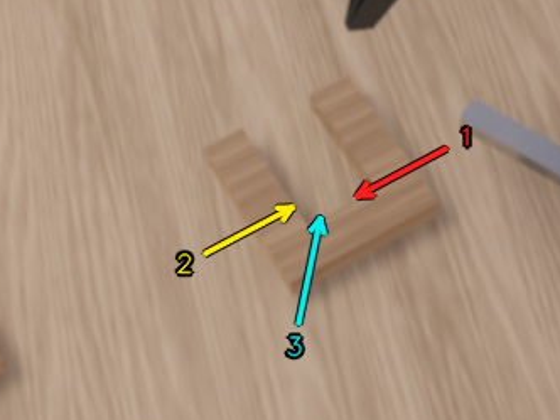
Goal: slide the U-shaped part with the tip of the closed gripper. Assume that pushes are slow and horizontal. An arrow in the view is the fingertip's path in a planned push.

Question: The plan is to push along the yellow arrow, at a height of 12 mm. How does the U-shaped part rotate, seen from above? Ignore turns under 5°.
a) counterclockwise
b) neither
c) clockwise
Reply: b
